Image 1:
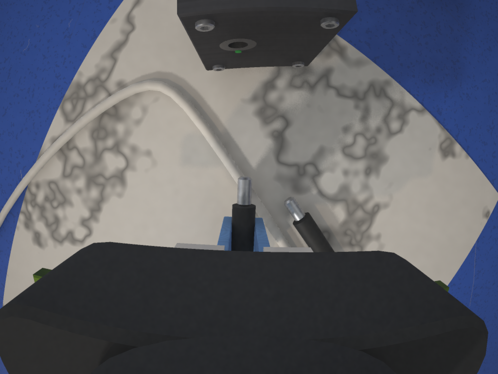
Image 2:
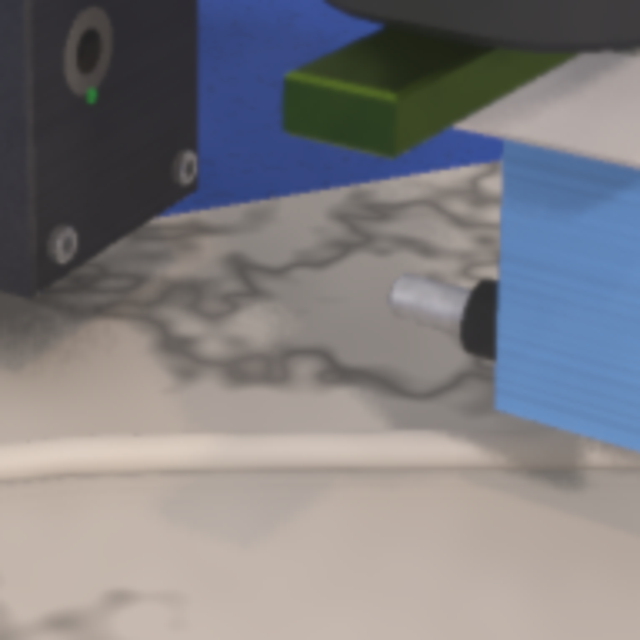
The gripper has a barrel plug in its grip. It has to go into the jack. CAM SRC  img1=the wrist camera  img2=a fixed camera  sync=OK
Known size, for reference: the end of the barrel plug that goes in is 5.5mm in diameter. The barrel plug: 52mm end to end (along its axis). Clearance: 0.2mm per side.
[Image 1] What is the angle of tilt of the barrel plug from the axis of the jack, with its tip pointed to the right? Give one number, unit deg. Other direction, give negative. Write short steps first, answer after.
Tip at (245, 176)
20 mm back along its center line: (243, 228)
If it were straight, that would be at (248, 227)
The difference has a component of 5.4 px to the left
At about 2.57 px/mm, that's 5.4 / 2.57 = 2.1 mm
Its tail end leans asin(2.1 / 20) = 6° that way, so its tip points to the right
So: 6

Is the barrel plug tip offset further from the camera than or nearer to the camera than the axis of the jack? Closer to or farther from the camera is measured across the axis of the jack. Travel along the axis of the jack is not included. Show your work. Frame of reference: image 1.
Image 1: tip at (245, 176), jack at (238, 45)
Image 2: tip at (397, 294), jack at (88, 51)
Let g be the gap along the axis, d the offset away from image 1's camera, and s the offset to the right in image 1
s ≈ -0.4 mm
In image 1 it looks 47.7 mm out along the axis: 0.94 g + 0.34 d = 47.7
In image 2 it looks 21.4 mm across the axis (down is positive): 0.93 d - 0.37 s = 21.4
Solving: g = 42.5 mm, d = 22.9 mm
So: Further

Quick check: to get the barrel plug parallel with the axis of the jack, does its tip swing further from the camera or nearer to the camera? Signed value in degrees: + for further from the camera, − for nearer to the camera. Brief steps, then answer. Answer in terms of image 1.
Tip at (245, 176)
20 mm back along its center line: (243, 228)
If it were straight, that would be at (248, 227)
The difference has a component of 0.1 px nearer to the camera
At about 0.78 px/mm, that's 0.1 / 0.78 = 0.1 mm
Its tail end leans asin(0.1 / 20) = 0° that way
So: 0
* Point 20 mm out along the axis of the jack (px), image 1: (242, 110)
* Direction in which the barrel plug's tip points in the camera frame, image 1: [0.04, -0.99, -0.15]
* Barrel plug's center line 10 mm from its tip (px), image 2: (471, 314)
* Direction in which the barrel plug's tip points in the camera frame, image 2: [-0.81, -0.17, 0.56]
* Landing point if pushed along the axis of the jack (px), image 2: (89, 225)
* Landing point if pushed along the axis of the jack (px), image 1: (238, 65)

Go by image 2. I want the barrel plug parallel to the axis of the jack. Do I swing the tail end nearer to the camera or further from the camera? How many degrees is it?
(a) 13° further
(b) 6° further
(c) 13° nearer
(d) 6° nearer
b
